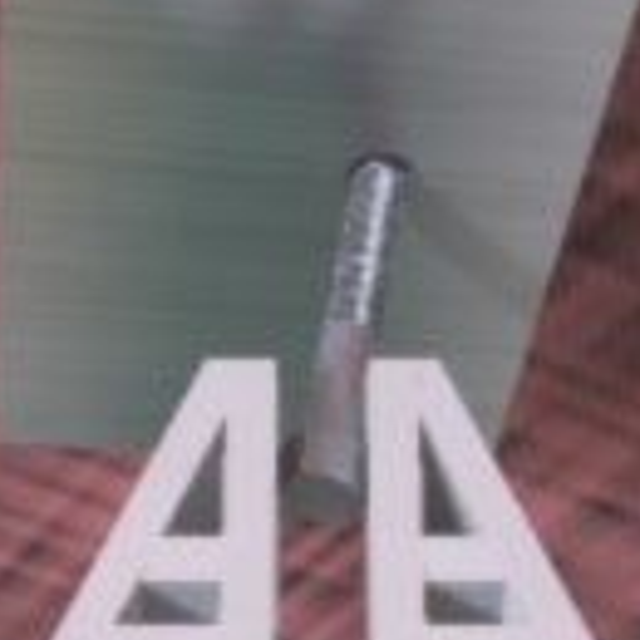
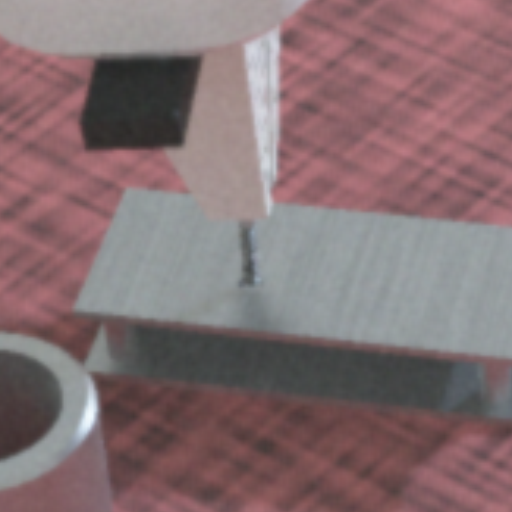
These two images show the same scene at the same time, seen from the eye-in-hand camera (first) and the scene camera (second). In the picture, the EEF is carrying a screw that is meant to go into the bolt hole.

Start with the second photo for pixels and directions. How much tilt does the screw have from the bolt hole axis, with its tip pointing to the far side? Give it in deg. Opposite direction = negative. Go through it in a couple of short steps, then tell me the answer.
If it were straight, the screw would be seen about 49° from end-on
It's seen about 58° from end-on
Its rear end leans 58 - 49 = 9° to the far side, so its tip points to the near side
=> -9
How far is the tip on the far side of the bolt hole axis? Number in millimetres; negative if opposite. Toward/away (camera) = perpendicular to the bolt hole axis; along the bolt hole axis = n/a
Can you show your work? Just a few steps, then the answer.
The second photo: tip at (252, 282), bolt hole at (250, 283)
The first photo: tip at (380, 181), bolt hole at (380, 180)
Let g be the gap along the axis, d the offset away from the second photo's camera, and s the offset to the right in the second photo
s ≈ 0.3 mm
In the second photo it looks 0.2 mm out along the axis: 0.76 g + 0.65 d = 0.2
In the first photo it looks 0.0 mm across the axis (right is positive): -0.99 d - 0.16 s = 0.0
Solving: g = 0.3 mm, d = 0.0 mm
=> 0.0
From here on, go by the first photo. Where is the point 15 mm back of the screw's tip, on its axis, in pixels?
(338, 393)
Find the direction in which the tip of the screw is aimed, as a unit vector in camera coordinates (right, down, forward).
[0.16, -0.82, 0.55]
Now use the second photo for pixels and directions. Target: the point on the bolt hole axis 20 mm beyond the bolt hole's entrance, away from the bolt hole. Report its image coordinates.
(240, 190)
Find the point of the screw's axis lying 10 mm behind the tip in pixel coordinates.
(247, 230)
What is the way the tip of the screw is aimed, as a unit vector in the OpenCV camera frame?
[0.05, 0.82, 0.57]
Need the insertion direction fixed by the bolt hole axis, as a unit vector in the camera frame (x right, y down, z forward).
[0.05, 0.72, 0.69]
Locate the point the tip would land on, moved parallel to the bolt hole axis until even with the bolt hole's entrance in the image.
(252, 284)
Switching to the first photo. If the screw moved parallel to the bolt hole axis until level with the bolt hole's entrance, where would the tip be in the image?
(380, 176)
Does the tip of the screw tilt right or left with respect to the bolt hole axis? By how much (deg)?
9 degrees right
